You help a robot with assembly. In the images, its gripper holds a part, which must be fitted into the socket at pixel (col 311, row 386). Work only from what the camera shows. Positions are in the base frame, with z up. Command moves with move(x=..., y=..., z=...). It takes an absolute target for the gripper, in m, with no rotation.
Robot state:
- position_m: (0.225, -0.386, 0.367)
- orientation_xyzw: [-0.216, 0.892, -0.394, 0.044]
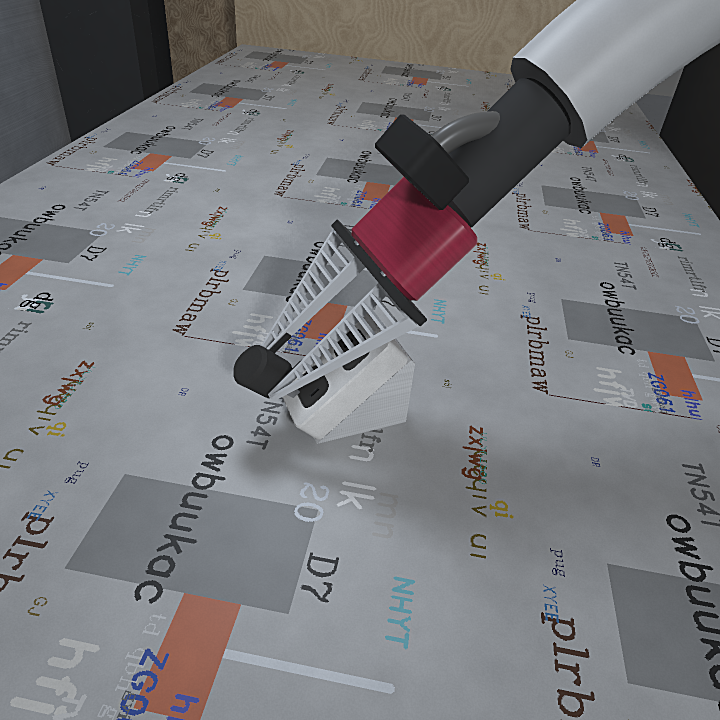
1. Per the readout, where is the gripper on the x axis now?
0.225
